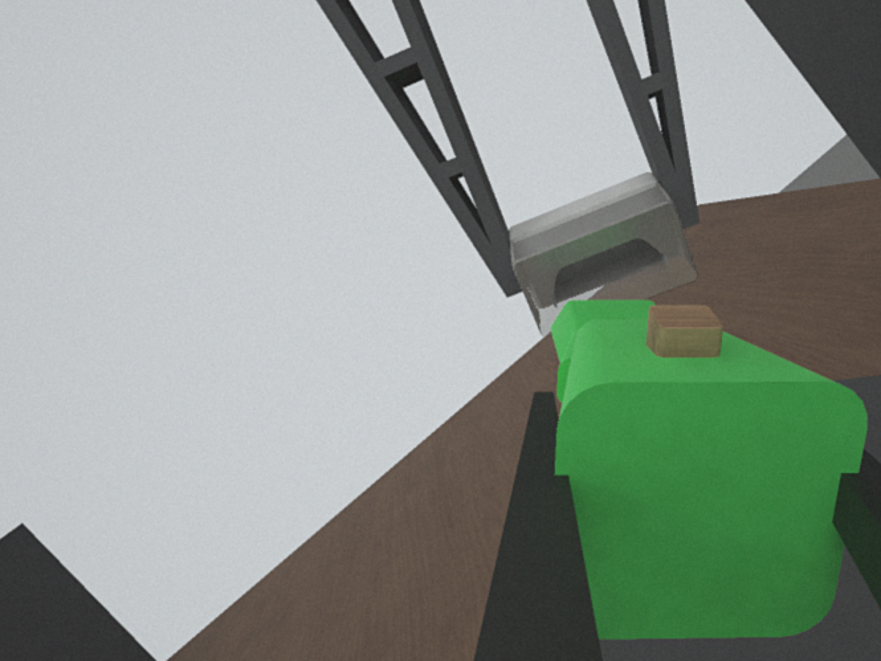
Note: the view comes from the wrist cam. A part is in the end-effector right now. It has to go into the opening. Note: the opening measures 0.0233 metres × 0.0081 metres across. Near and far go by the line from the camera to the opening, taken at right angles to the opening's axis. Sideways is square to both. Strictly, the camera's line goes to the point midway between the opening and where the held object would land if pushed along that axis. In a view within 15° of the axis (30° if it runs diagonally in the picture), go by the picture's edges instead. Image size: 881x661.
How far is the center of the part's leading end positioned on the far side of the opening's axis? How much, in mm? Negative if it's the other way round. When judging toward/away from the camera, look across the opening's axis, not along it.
2
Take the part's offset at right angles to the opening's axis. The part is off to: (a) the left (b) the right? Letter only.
a
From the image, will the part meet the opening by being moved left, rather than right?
No
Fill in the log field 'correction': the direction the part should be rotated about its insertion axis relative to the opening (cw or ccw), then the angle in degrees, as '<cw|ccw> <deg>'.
ccw 23
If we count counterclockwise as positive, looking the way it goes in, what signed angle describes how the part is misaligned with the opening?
-23°
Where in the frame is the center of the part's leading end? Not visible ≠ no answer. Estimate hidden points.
(608, 313)
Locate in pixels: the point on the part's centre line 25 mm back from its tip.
(635, 372)
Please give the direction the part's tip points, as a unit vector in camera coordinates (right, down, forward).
[-0.03, -0.38, 0.92]
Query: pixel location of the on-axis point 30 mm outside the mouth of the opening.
(629, 333)
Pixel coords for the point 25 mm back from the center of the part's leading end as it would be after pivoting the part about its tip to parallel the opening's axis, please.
(629, 375)
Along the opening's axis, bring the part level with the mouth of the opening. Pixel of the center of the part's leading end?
(598, 283)
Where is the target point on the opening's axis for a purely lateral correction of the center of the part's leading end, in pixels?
(616, 301)
